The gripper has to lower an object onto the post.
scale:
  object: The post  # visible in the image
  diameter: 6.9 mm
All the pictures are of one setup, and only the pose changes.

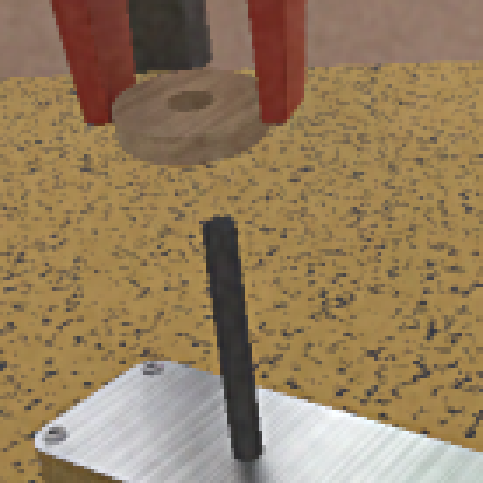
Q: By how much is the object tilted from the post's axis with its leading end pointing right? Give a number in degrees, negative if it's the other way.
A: 1

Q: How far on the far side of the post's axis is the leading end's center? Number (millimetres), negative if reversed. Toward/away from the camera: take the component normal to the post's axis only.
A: -6.6
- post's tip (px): (218, 221)

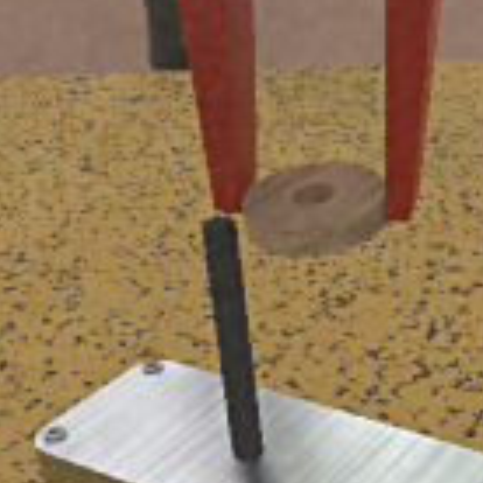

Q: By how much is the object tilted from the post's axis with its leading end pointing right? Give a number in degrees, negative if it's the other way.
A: 4

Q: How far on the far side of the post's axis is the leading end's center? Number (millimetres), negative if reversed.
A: -8.3
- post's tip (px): (218, 221)

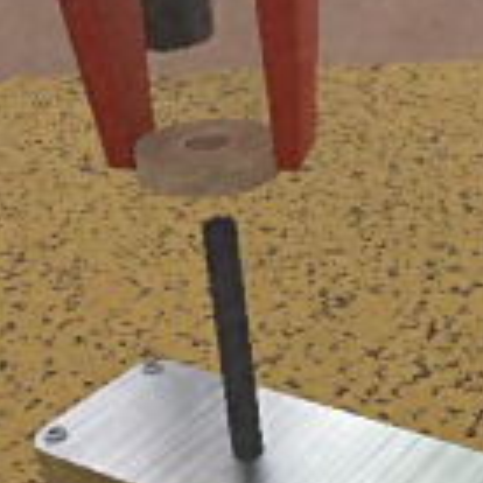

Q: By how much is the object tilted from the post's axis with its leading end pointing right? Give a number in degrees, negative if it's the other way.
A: 0

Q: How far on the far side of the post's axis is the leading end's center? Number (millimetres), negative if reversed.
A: 0.0
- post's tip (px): (218, 221)

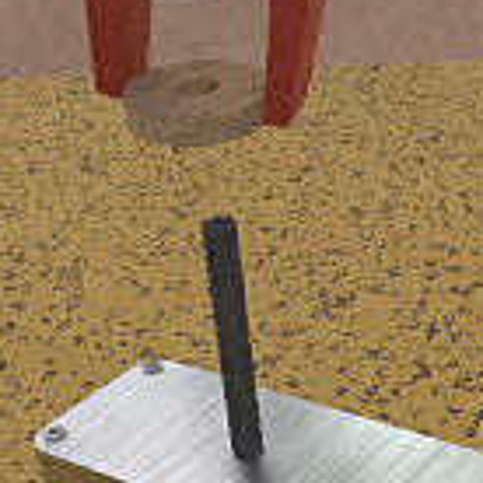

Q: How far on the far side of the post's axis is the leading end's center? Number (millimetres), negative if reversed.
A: 3.5
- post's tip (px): (218, 221)

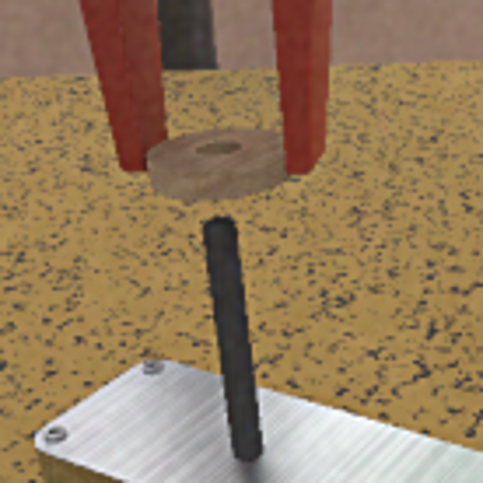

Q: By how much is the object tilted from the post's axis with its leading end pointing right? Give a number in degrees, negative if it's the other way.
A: 1

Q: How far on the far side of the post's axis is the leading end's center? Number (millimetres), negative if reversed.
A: 1.6
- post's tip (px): (218, 221)

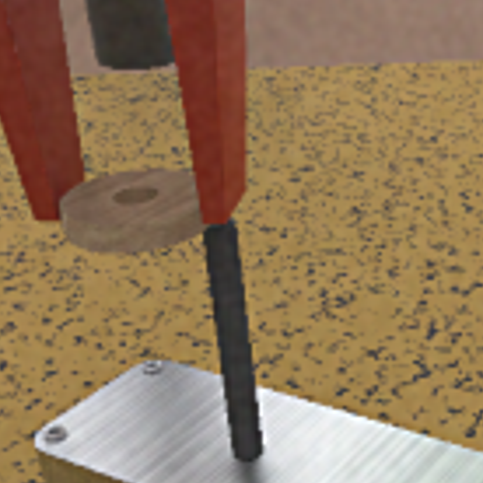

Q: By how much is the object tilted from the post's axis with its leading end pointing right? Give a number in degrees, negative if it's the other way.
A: 0

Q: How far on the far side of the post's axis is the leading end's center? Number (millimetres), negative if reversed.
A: -3.3
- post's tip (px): (218, 221)

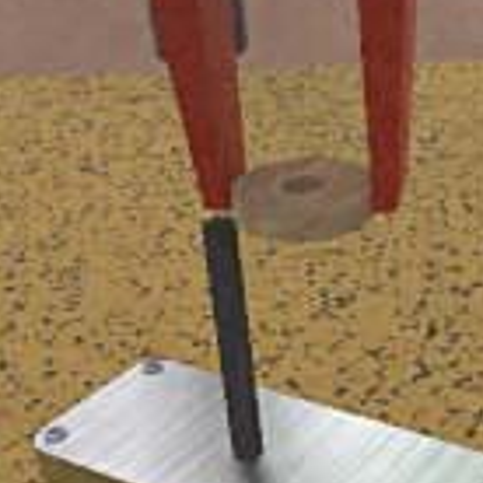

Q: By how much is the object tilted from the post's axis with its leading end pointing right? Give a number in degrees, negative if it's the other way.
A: 0

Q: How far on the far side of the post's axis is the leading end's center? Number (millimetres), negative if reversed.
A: -5.7
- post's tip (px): (218, 221)

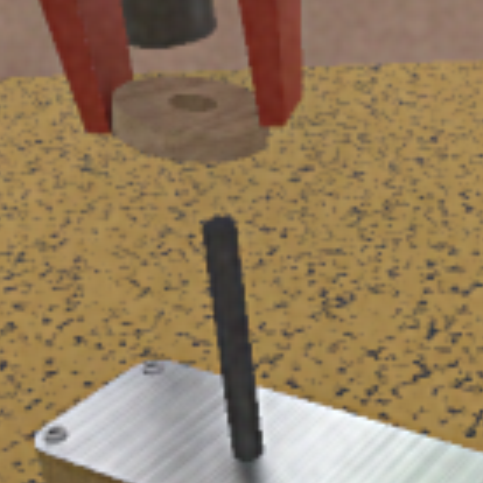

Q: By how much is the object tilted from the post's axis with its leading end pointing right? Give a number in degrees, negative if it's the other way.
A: -10

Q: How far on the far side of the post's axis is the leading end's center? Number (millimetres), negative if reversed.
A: -7.8
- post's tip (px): (218, 221)
